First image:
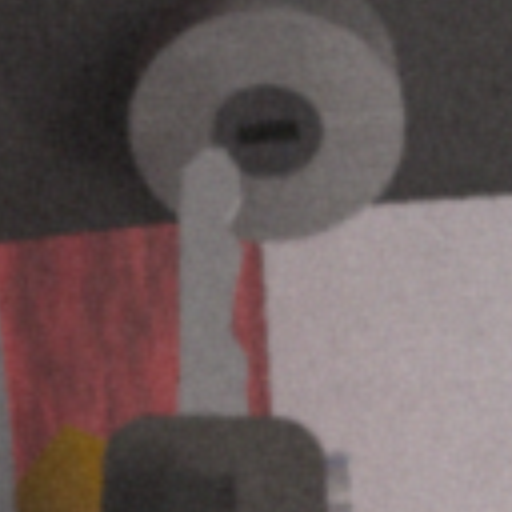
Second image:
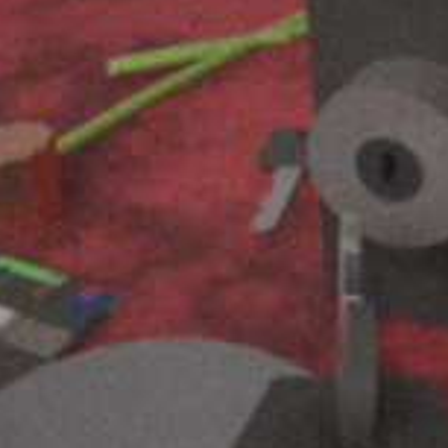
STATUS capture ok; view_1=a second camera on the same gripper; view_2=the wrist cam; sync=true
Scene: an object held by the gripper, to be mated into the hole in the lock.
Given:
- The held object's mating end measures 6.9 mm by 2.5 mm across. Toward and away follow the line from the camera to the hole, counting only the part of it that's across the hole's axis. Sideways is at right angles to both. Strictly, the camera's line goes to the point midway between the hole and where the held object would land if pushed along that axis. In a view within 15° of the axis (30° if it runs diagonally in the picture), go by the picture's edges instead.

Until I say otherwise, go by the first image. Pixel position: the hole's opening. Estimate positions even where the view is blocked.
(267, 132)
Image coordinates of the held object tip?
(213, 154)
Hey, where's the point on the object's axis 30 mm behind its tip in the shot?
(213, 409)
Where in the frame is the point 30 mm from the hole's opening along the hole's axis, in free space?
(269, 289)
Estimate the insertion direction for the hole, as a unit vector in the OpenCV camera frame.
[0.03, -0.76, 0.65]
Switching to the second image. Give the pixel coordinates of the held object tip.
(349, 220)
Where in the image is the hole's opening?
(388, 170)
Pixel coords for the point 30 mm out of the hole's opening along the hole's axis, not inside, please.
(310, 265)
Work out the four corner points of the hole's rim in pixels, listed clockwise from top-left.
(380, 150), (396, 153), (396, 189), (381, 186)
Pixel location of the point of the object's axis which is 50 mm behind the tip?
(351, 444)
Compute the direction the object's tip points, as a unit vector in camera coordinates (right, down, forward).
[0.00, -0.68, 0.73]
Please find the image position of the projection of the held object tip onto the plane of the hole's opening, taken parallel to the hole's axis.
(371, 193)
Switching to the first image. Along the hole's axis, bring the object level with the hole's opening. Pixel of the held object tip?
(215, 111)
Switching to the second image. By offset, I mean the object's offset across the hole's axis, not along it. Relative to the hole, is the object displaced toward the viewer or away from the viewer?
Away from the viewer
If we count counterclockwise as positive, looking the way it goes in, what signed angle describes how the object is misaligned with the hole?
-10°
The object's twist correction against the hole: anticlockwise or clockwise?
The twist correction is anticlockwise.
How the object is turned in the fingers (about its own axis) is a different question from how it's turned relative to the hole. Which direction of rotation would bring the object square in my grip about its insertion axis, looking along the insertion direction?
Counterclockwise
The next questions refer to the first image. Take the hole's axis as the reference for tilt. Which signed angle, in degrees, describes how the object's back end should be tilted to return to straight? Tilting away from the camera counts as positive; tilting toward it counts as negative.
-25°
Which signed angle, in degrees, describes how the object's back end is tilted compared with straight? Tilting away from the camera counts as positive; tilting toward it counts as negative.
+25°
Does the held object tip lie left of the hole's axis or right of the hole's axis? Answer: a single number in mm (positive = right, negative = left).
-6
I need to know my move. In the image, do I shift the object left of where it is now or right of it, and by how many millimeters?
Right of it, 6 mm
